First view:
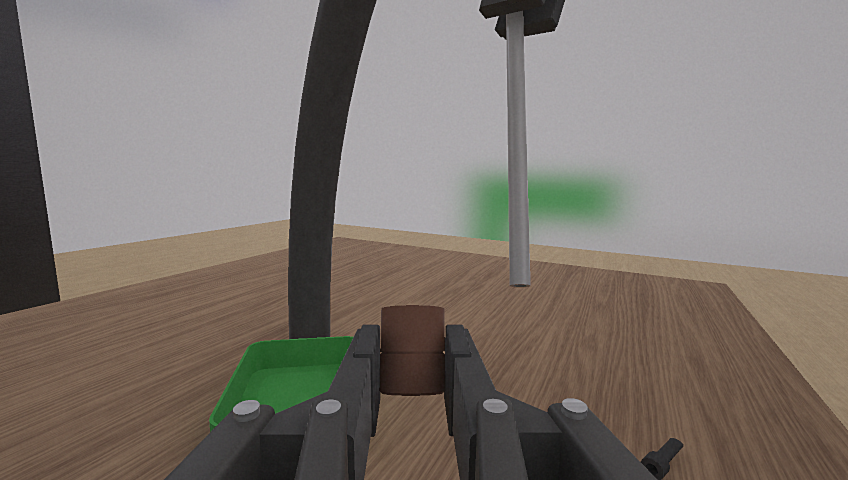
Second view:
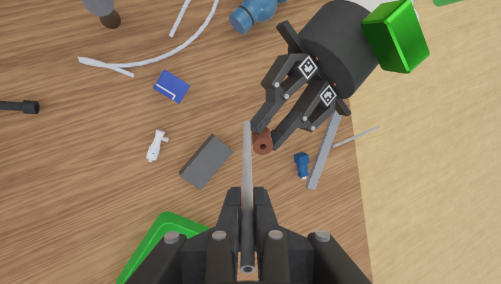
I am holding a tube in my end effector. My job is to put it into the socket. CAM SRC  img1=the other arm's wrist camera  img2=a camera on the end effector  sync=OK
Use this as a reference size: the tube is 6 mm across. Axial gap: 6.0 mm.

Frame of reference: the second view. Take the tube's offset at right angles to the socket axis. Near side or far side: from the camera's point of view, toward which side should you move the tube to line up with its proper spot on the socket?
Far side

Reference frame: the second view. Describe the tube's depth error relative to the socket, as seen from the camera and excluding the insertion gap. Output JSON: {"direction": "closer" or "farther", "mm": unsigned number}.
{"direction": "closer", "mm": 30.0}

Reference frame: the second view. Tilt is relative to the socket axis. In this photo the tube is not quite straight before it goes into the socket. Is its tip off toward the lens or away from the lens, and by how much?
Away from the lens, 2°

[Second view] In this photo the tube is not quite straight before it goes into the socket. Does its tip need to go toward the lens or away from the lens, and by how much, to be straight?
Toward the lens, 2°

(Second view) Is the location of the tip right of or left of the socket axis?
left

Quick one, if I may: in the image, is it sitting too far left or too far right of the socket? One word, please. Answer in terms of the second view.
left
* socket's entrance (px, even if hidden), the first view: (412, 308)
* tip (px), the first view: (520, 285)
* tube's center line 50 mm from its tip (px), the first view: (516, 134)
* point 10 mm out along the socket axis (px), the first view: (413, 276)
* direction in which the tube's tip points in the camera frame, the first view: [-0.04, 0.96, -0.28]
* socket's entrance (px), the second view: (262, 146)
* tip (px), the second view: (246, 123)
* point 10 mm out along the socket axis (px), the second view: (263, 153)
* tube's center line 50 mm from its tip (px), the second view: (247, 157)
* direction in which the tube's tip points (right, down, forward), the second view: [-0.02, -0.52, 0.85]
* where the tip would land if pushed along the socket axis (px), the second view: (246, 120)
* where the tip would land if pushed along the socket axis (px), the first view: (521, 306)

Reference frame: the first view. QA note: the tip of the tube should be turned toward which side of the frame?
Right

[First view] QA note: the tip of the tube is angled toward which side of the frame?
Left
